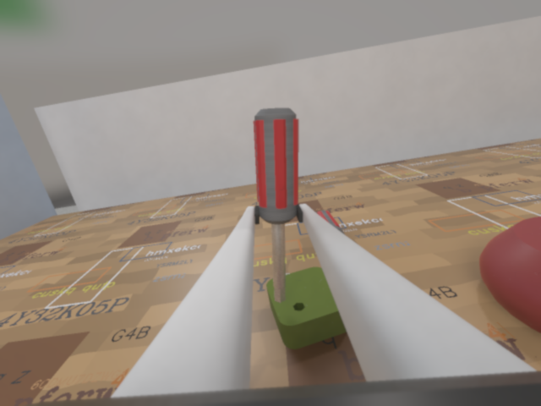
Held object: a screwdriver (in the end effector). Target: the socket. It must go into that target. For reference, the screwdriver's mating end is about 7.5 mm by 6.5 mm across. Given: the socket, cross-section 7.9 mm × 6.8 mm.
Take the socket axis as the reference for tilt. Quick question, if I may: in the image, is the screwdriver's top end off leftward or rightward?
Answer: It is off 7° rightward.

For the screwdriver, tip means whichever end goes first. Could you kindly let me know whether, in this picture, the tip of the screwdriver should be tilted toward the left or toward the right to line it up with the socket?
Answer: The tip should be tilted toward the right.

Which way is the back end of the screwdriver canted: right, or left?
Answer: It's canted right.

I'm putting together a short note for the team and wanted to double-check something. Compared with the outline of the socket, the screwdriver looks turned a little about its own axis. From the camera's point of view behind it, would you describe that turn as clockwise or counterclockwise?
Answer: Clockwise

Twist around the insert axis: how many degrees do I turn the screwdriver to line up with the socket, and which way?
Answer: 11°, counterclockwise

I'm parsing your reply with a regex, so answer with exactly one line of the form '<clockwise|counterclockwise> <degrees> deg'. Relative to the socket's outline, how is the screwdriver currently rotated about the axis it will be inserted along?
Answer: clockwise 11 deg

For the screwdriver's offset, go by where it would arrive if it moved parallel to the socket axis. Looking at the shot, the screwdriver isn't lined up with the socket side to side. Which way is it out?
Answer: Left

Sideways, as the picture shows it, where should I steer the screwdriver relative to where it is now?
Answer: Further right

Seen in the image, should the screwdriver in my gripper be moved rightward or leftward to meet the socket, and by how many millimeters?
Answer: Rightward, 10.9 mm

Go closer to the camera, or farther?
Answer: Farther.

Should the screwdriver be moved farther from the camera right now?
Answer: Yes

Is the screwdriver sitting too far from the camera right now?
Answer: No
